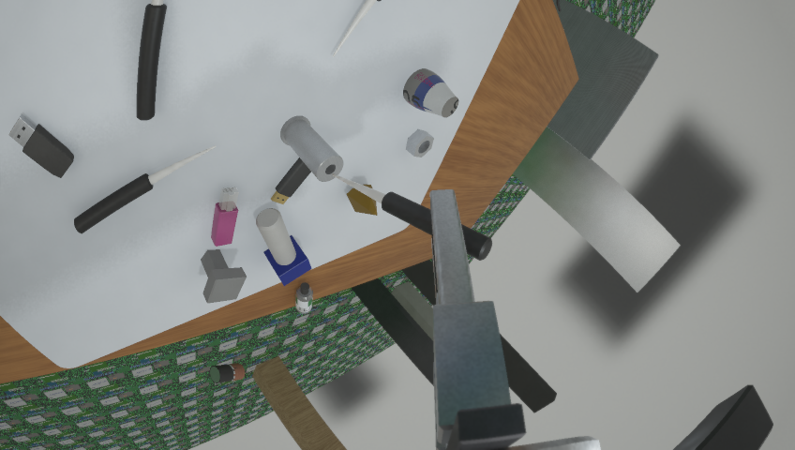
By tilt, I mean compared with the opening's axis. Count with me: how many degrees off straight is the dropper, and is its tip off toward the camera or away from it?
12 degrees, away from the camera.

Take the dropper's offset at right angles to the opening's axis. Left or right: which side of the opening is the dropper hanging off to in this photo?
left

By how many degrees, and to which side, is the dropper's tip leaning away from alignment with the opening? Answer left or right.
15 degrees, left

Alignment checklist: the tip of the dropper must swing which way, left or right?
right

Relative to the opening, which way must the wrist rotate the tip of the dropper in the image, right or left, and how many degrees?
Right, 15 degrees
